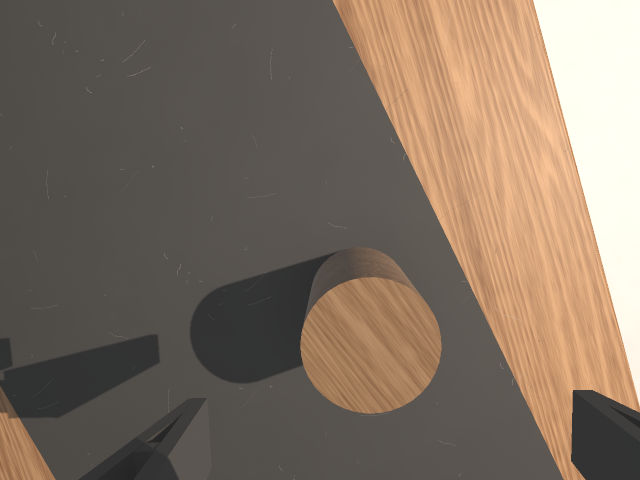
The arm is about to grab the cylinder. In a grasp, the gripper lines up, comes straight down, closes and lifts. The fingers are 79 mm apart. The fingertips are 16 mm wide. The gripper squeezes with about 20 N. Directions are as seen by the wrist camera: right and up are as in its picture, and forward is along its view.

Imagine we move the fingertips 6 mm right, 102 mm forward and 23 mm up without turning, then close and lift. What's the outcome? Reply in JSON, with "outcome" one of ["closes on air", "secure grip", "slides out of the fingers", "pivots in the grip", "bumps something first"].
{"outcome": "closes on air"}

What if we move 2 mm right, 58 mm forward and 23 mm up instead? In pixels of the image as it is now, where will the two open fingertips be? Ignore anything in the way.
(254, 297) and (490, 290)
